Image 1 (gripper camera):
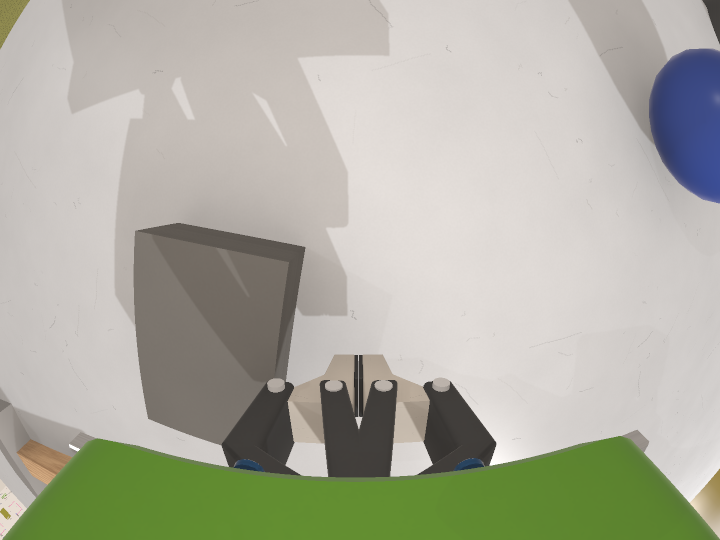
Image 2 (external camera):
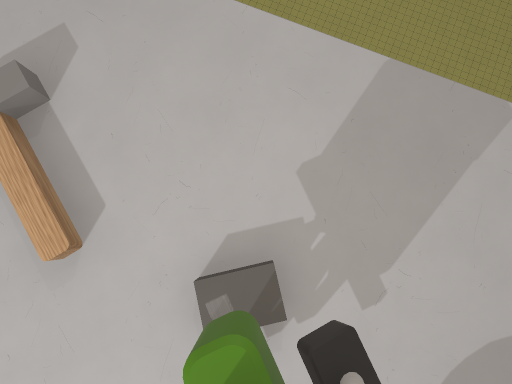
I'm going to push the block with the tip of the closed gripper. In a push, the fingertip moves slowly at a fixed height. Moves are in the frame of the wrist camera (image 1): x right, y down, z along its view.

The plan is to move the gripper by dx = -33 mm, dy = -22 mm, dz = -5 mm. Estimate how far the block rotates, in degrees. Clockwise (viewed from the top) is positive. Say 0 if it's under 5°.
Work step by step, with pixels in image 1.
The push goes from [358, 373] to [255, 307].
In image 1, it goes mostly left.
The center of mass is at [214, 341].
The push's line passes above the center of mass.
Pushing left, above the center of mass, turns it counterclockwise.
Answer: -26
